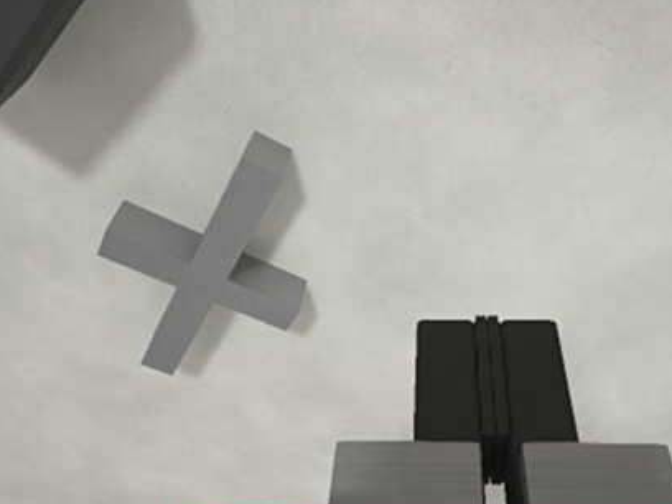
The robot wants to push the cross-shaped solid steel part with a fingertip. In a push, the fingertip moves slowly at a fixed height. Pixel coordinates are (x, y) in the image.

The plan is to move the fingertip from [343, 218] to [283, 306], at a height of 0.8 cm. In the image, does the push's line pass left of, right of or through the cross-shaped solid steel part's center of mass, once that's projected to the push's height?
Right of it

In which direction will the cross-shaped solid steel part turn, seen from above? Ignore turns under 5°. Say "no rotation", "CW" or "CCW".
CW
